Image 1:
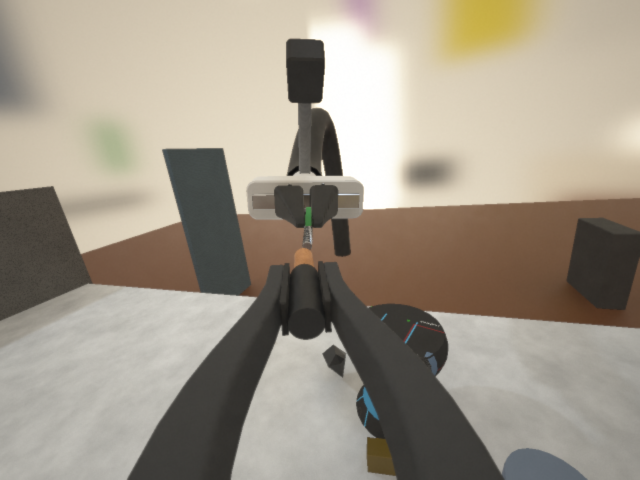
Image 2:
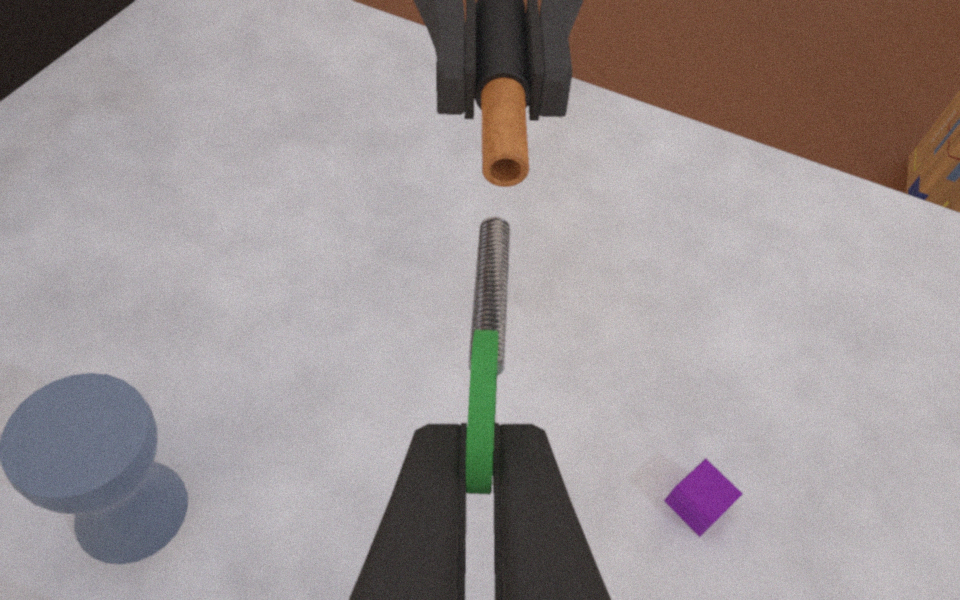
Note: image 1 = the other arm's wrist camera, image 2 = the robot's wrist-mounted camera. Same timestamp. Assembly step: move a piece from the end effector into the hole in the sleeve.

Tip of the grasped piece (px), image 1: [307, 246]
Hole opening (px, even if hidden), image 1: [303, 256]
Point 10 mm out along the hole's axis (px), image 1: [303, 249]
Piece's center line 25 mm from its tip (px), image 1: [308, 231]
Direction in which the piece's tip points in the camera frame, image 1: [0.02, 0.38, -0.92]
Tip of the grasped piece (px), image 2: [494, 227]
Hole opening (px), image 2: [505, 171]
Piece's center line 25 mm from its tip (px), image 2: [488, 329]
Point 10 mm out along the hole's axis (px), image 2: [506, 206]
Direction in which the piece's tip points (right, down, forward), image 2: [0.06, -0.75, 0.66]
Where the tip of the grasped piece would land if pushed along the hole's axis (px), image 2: [493, 171]
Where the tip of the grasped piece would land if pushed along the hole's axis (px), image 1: [307, 256]
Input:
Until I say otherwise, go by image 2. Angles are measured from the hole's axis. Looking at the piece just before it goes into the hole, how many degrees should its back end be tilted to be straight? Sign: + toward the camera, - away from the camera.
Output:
-4°
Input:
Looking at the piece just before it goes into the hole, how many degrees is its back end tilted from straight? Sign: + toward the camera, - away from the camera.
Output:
+4°
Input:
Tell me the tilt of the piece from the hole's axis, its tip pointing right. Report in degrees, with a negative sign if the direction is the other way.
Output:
+3
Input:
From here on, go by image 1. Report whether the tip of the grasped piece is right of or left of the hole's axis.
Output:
Right
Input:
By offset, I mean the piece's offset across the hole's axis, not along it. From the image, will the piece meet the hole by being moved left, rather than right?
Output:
Yes
